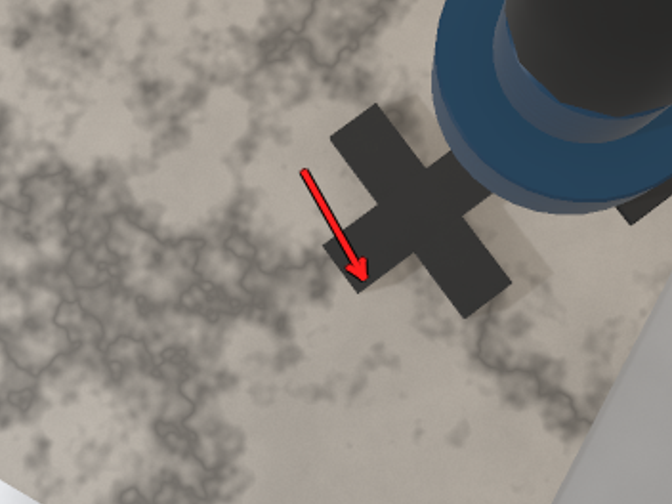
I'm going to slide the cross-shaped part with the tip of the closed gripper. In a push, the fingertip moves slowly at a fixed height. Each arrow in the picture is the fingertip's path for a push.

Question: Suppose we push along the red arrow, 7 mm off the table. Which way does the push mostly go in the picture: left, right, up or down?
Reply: down

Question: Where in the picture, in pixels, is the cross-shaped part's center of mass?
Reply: (419, 210)

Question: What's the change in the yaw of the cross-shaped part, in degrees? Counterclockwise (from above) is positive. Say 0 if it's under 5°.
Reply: 31
